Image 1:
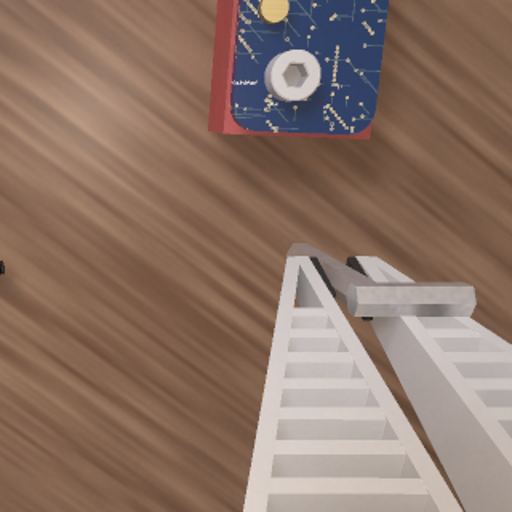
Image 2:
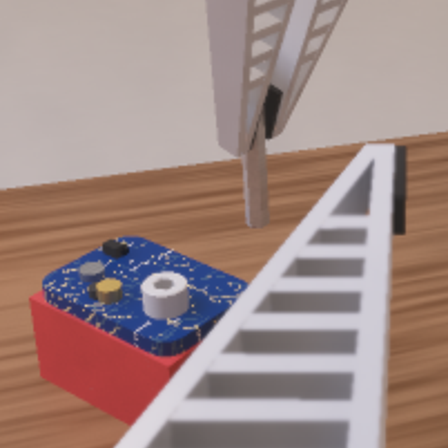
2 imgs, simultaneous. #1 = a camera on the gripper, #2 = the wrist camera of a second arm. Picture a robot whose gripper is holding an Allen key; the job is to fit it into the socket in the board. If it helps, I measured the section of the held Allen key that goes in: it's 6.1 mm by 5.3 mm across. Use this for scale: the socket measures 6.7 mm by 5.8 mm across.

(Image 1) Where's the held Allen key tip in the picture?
[298, 254]
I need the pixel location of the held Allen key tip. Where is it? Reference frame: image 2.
[257, 224]
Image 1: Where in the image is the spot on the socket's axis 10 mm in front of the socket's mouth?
[306, 73]
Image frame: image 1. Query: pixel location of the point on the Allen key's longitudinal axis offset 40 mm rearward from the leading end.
[356, 291]
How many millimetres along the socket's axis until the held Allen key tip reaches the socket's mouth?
35.6 mm
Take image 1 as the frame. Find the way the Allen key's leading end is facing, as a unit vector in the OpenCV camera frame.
[0.01, -0.20, 0.98]
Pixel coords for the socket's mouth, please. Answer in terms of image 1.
[296, 75]
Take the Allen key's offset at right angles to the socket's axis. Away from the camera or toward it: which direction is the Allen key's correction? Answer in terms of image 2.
Away from the camera.
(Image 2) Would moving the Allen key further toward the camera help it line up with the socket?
No
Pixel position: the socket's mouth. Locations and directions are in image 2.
[164, 283]
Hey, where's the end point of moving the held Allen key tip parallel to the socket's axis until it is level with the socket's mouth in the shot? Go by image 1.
[264, 230]
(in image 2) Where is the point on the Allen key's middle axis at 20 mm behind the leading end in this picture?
[253, 153]
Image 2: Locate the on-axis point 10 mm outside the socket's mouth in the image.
[162, 253]
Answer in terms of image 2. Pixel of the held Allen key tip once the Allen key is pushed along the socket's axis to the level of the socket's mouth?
[261, 339]
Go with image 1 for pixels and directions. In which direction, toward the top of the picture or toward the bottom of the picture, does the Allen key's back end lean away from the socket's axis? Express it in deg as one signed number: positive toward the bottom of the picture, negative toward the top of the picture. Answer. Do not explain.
-1
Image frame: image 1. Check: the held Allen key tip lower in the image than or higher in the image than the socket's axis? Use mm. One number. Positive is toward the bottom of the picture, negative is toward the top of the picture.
+41.2
